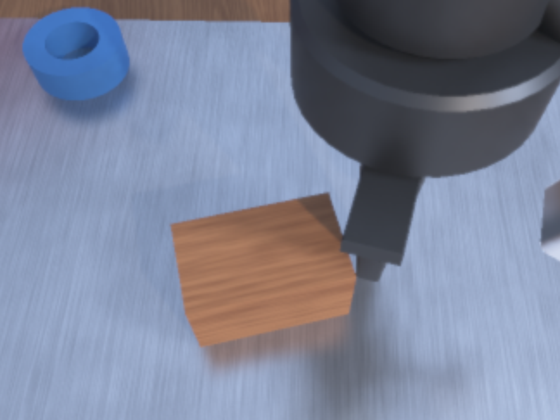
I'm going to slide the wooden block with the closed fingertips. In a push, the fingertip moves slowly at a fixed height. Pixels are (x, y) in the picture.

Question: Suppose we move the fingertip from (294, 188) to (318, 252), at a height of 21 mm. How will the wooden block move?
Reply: It slides, and turns clockwise by about 35° (seen from above).
